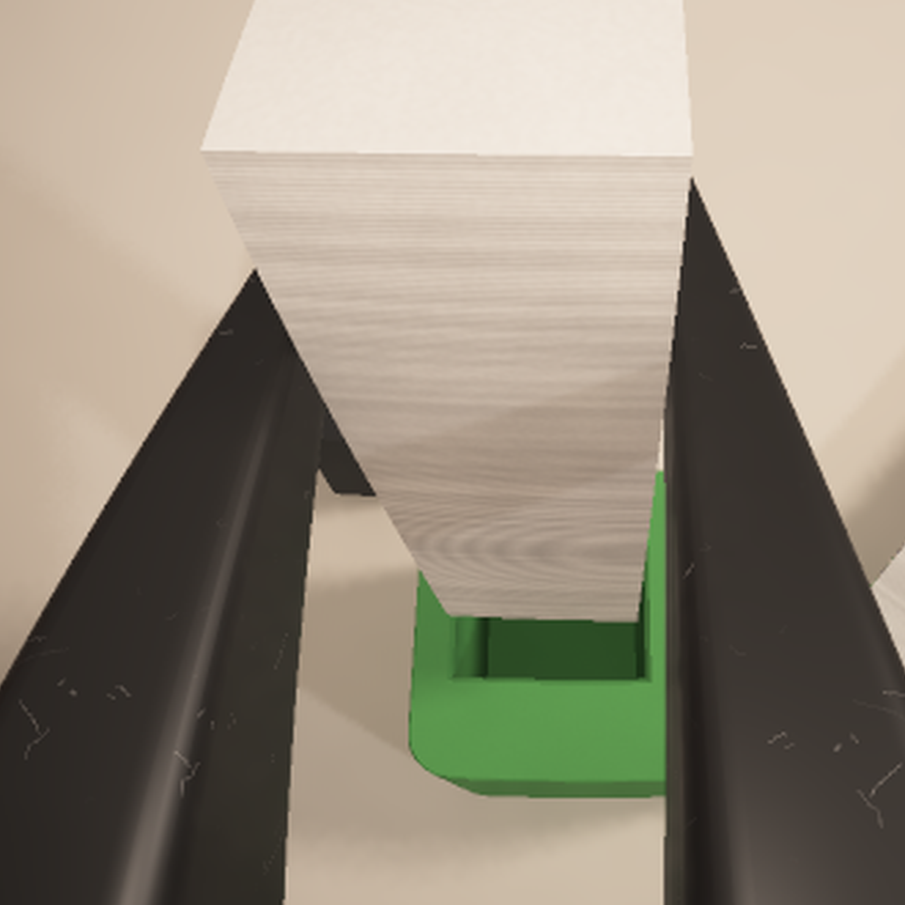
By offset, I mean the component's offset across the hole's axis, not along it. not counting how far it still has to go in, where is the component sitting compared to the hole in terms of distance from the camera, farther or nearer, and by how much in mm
farther, 4.2 mm
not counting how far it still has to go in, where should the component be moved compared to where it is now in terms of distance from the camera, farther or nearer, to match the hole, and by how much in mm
nearer, 4.2 mm
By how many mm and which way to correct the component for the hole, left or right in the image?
1.1 mm left
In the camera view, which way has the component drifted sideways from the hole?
To the right
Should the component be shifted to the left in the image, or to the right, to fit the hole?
It should be shifted to the left.
